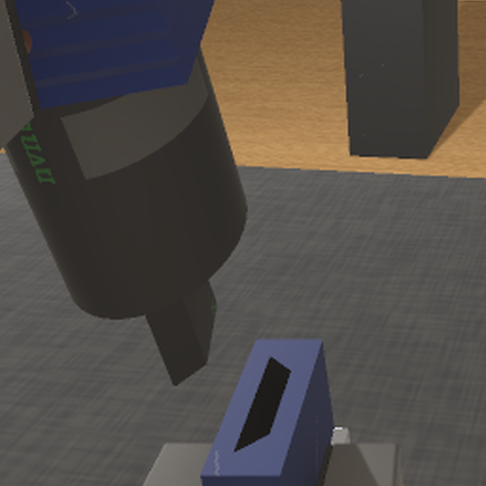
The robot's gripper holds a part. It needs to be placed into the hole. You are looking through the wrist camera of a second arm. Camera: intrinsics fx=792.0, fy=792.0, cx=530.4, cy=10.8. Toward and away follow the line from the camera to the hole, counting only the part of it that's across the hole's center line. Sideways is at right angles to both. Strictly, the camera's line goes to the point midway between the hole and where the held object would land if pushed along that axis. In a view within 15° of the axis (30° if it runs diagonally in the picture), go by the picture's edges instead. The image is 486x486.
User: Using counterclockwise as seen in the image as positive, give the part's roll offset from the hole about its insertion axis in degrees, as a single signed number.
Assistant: 12
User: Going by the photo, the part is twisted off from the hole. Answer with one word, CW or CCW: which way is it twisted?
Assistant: CCW
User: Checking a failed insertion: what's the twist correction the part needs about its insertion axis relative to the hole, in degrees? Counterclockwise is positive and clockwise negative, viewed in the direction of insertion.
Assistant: -12°
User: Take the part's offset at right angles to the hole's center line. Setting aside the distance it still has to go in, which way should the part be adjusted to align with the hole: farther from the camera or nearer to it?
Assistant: Nearer
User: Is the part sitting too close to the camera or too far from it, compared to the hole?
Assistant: Too far
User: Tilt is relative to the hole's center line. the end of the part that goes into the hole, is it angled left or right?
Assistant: right
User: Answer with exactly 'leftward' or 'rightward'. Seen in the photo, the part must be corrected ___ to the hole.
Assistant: rightward
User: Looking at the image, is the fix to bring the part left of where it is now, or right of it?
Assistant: The fix is to bring it right.
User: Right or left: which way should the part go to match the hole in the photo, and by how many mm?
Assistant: Right, 6 mm
